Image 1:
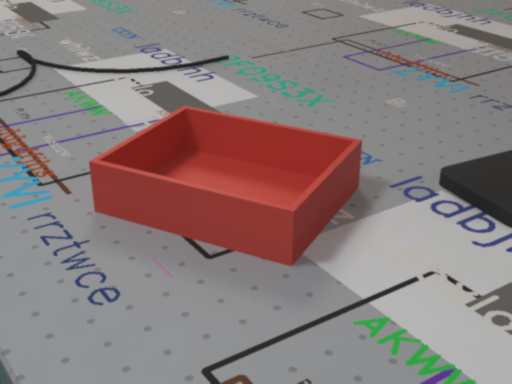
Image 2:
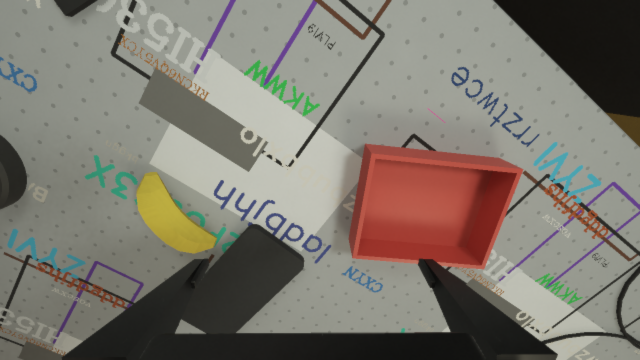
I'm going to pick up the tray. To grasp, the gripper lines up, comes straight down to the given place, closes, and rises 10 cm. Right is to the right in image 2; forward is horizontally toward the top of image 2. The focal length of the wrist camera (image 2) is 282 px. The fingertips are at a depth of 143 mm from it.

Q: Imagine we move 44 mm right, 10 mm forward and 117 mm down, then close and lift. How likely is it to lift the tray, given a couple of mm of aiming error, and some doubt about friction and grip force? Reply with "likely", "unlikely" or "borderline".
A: likely

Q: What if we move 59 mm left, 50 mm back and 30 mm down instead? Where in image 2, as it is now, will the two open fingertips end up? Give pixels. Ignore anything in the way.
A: (146, 295) and (305, 295)

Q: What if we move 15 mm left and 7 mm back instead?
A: (181, 273) and (386, 273)

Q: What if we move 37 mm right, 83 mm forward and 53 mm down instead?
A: (286, 83) and (468, 85)

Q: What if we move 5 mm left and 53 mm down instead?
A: (228, 212) and (384, 212)

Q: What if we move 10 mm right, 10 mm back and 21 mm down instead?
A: (241, 252) and (421, 253)

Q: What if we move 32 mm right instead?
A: (273, 260) and (480, 260)

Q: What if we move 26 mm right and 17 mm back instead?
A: (262, 288) and (461, 287)
